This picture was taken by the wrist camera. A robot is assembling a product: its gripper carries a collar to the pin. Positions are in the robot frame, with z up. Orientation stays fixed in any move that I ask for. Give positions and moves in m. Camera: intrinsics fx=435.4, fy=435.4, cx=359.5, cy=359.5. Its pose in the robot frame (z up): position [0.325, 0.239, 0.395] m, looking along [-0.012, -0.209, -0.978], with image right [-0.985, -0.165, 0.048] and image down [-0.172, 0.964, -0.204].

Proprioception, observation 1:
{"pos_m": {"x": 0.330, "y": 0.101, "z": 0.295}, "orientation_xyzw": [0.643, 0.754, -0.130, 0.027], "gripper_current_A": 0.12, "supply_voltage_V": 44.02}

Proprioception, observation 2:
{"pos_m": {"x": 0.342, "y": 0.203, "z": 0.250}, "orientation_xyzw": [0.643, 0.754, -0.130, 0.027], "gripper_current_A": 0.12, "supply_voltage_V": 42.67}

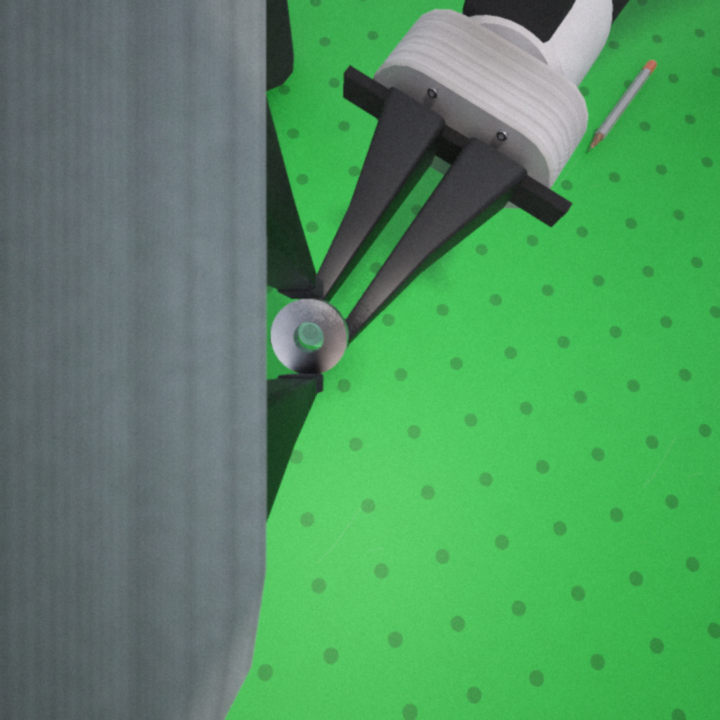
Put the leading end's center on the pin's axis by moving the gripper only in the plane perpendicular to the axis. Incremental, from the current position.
{"x": 0.002, "y": -0.001, "z": 0.000}

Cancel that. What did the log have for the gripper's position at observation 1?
{"x": 0.330, "y": 0.101, "z": 0.295}
